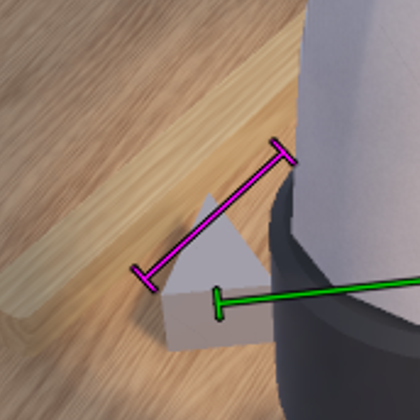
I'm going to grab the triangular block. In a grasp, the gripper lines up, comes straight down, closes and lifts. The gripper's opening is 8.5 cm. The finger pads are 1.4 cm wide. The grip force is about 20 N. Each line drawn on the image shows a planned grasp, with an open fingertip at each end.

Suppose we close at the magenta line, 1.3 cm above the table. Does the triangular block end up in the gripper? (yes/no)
no
